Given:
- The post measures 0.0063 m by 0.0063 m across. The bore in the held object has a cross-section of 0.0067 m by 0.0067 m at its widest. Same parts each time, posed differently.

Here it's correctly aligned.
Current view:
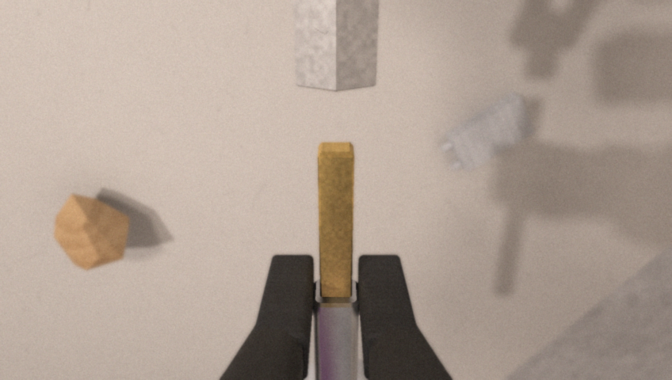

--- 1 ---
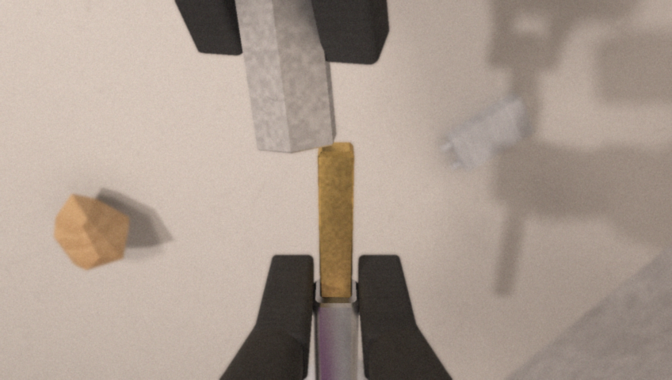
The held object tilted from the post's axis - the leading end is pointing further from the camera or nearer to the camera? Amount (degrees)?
Nearer, 7 degrees
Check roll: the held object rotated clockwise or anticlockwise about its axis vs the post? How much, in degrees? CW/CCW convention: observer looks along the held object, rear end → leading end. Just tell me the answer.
Clockwise, 4 degrees
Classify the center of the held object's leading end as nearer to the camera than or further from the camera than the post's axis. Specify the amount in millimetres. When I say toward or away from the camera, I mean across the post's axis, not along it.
Nearer, 0.9 mm
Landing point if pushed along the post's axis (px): (298, 149)
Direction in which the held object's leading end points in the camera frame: [0.09, 0.94, 0.32]

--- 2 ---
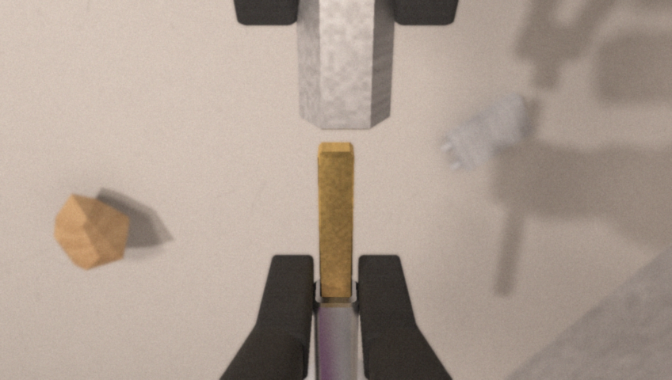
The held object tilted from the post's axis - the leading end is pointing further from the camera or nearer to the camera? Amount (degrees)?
0 degrees
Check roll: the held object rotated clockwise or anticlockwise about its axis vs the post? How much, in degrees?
Clockwise, 30 degrees
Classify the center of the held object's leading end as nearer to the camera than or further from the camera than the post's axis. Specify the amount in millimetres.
Nearer, 4.1 mm
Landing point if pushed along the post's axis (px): (344, 155)
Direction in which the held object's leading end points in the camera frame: [0.00, 0.90, 0.43]

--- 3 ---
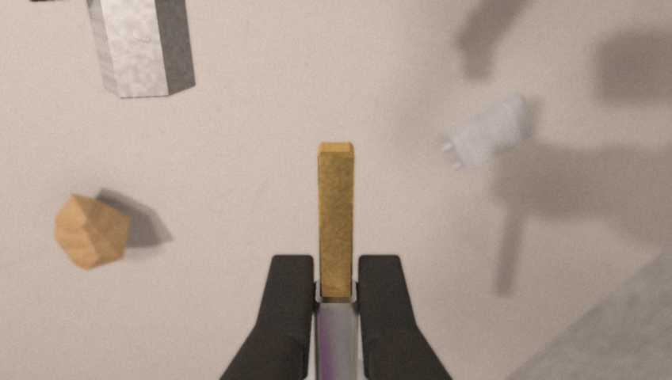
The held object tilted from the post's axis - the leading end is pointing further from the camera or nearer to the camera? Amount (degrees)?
0 degrees
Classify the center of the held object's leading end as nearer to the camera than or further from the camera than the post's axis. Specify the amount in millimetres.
Further, 6.7 mm
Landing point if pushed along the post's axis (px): (160, 145)
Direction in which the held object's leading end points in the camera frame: [0.00, 0.90, 0.43]

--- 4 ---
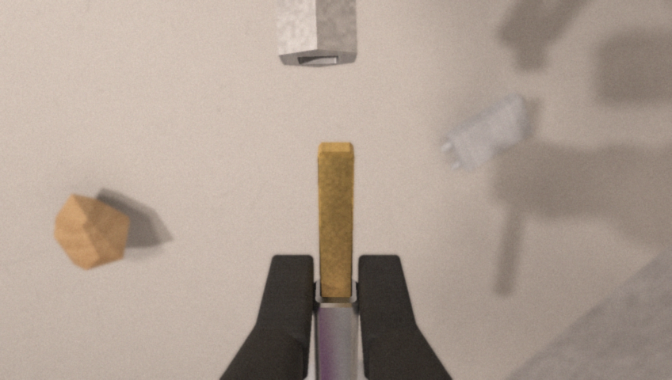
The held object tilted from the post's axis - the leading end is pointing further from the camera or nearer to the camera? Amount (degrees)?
Nearer, 21 degrees
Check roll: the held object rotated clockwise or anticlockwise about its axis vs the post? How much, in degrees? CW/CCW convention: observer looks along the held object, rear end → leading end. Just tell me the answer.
Anticlockwise, 1 degree
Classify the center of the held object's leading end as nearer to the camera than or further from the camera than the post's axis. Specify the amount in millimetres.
Further, 2.5 mm
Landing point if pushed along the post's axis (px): (319, 142)
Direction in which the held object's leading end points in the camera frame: [0.04, 1.00, 0.08]

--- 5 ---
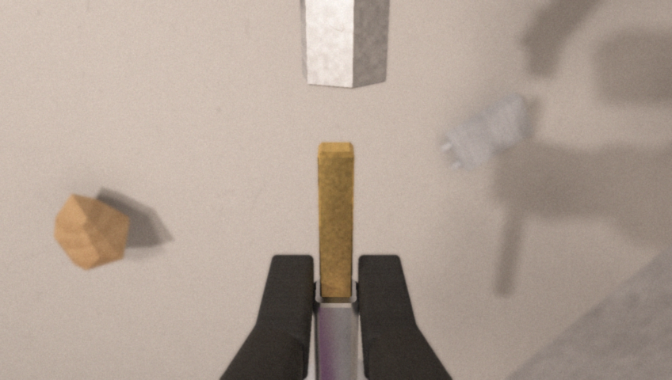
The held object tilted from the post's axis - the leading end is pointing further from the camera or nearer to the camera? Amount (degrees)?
0 degrees
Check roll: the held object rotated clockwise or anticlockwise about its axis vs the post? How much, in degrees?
Anticlockwise, 10 degrees
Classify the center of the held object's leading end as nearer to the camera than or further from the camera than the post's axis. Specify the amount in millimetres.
Further, 0.2 mm
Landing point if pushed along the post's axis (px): (342, 146)
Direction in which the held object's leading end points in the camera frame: [0.00, 0.90, 0.43]

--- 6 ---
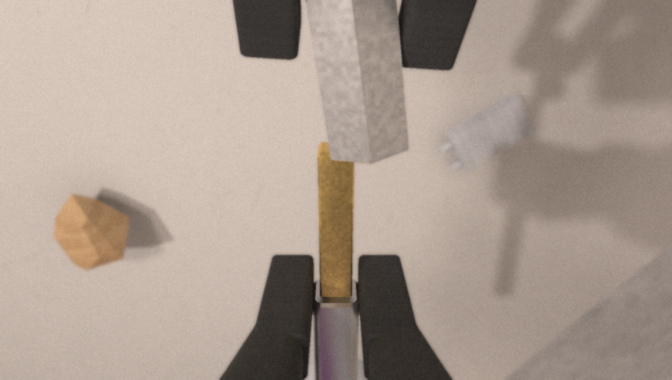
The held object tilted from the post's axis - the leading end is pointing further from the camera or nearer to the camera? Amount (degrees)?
Further, 1 degree
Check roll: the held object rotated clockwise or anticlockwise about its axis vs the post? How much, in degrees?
0 degrees
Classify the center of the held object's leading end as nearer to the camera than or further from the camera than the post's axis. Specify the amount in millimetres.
Nearer, 3.0 mm
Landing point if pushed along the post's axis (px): (368, 153)
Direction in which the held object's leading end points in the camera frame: [0.14, 0.89, 0.43]

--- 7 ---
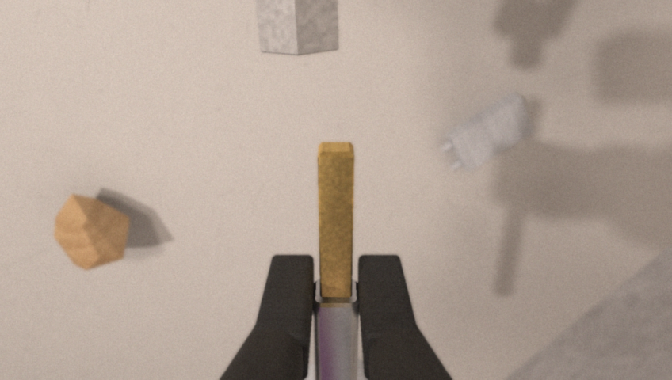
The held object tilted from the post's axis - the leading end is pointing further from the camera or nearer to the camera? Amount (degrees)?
Further, 1 degree
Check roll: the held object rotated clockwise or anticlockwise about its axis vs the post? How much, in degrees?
0 degrees
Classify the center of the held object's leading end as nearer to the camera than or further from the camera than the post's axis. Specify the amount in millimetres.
Further, 4.1 mm
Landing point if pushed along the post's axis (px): (303, 139)
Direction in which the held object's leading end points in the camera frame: [0.03, 0.89, 0.45]
